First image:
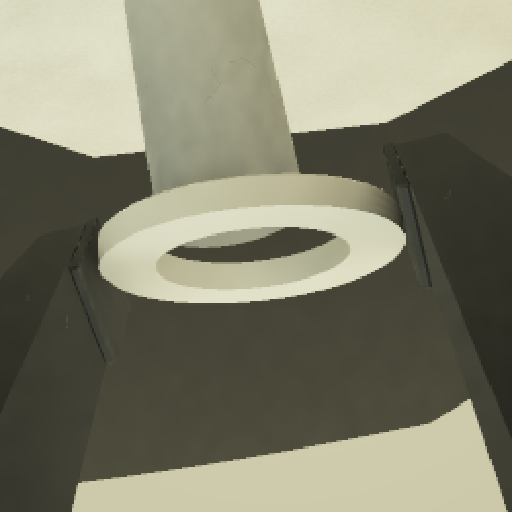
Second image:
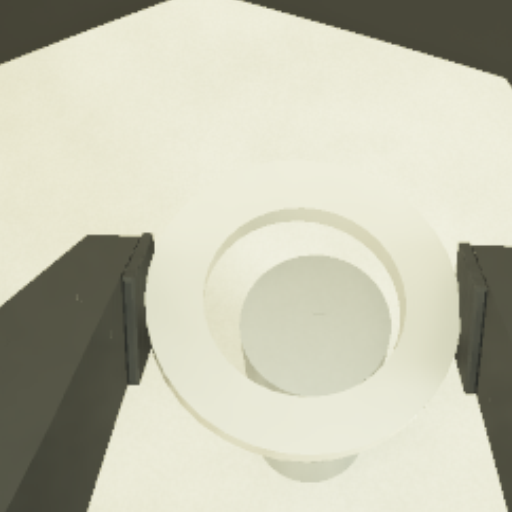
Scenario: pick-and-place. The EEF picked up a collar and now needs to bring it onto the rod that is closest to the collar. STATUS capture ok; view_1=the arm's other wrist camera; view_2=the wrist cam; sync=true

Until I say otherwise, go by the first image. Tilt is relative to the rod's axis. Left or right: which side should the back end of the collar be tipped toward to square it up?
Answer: Right

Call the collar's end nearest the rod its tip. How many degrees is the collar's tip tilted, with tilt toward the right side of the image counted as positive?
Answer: 6°

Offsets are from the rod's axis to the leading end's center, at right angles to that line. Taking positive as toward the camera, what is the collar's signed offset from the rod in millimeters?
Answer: -0.9 mm

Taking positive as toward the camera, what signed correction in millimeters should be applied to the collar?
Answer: +0.9 mm

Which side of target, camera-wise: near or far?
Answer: Far.

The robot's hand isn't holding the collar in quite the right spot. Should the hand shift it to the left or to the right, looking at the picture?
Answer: It should shift it to the left.

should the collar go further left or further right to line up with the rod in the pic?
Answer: further left

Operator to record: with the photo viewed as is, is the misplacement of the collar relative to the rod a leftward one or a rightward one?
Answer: Rightward
